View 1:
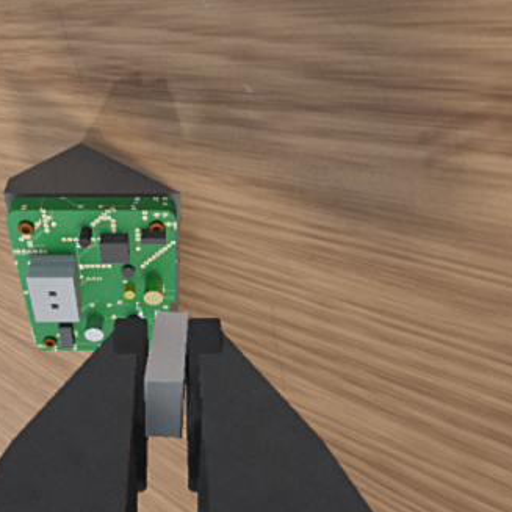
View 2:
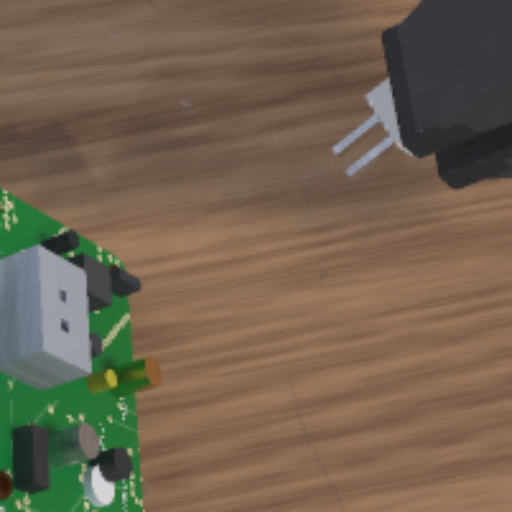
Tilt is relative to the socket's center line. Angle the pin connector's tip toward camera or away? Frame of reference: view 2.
away

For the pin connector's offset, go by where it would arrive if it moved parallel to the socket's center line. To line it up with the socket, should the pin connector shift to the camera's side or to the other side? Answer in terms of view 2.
the camera's side

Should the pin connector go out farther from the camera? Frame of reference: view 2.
No

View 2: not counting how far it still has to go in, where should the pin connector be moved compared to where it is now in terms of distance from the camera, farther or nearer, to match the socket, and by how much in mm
nearer, 43 mm

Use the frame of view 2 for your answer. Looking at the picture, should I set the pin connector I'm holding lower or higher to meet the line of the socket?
lower

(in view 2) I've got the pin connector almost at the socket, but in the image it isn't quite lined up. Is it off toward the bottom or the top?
top

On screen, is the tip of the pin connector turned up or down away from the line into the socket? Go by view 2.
down
